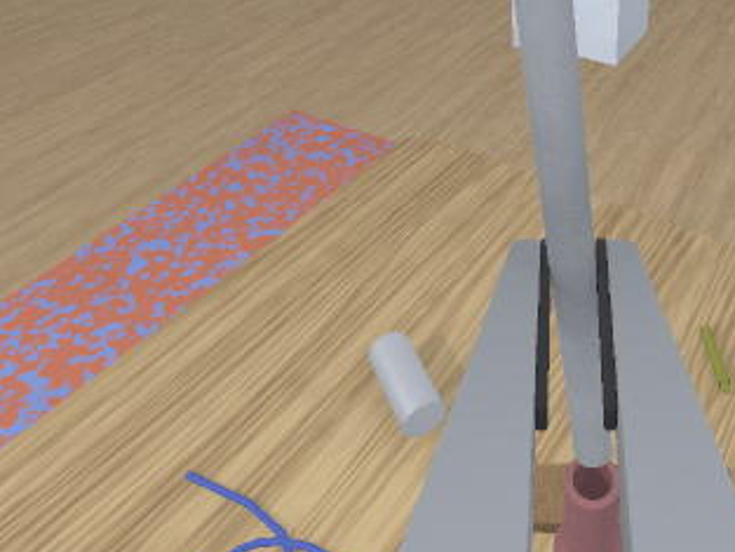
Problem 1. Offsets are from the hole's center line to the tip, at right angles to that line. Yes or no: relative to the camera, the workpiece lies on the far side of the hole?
Yes
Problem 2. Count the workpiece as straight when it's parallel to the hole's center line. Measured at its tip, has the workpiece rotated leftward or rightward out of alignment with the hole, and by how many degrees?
Rightward, 5°
